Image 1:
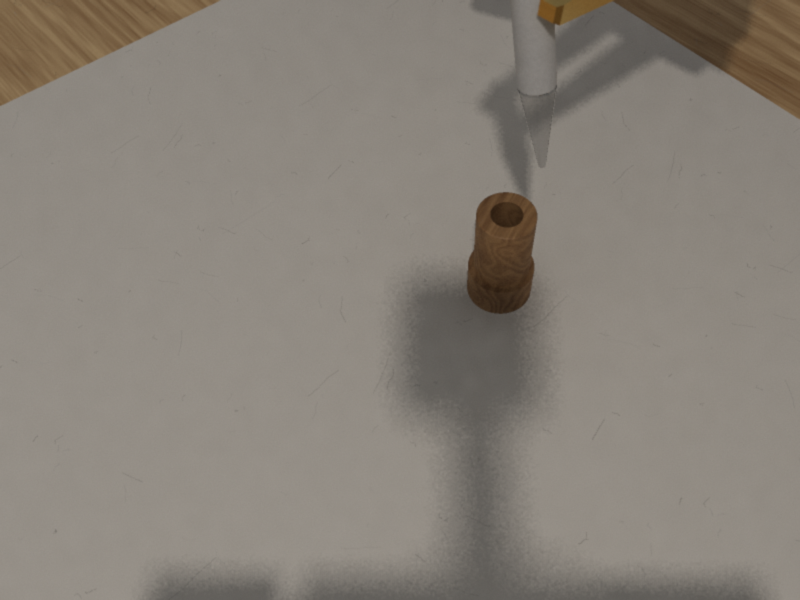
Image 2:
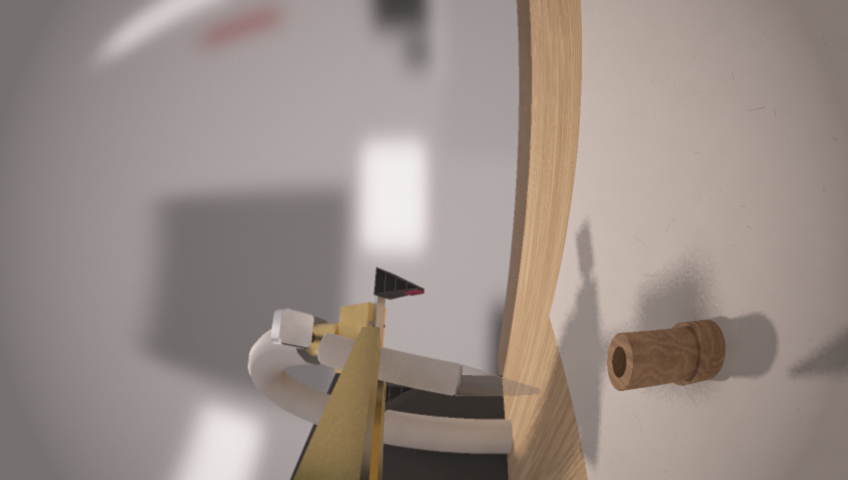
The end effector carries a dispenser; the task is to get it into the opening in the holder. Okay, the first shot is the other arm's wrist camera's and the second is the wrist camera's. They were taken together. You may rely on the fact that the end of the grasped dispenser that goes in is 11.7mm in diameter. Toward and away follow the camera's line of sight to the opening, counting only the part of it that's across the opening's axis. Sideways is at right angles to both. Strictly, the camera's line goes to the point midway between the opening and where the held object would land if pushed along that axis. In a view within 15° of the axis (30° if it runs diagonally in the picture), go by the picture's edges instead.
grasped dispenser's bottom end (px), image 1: (542, 165)
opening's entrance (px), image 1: (506, 214)
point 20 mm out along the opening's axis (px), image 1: (510, 177)
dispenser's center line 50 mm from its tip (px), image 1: (533, 27)
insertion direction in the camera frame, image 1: [0.04, 0.56, 0.83]
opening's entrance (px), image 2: (619, 362)
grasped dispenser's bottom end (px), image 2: (538, 391)
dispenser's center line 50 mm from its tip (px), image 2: (403, 368)
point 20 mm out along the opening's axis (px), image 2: (571, 365)
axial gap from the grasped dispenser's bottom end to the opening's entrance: 31 mm
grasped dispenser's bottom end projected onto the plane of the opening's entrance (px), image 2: (613, 385)
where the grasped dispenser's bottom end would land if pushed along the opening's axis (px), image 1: (532, 225)
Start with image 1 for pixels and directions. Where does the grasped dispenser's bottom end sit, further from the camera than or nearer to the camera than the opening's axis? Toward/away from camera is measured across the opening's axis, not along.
nearer
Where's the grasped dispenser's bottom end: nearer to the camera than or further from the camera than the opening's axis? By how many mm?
nearer, 3 mm
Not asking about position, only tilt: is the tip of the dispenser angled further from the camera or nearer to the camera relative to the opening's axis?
nearer
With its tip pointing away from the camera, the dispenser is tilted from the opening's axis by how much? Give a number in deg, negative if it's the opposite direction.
-6
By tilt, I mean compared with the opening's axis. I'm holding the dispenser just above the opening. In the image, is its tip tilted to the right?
Yes
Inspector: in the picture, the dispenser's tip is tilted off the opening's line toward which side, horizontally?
Right
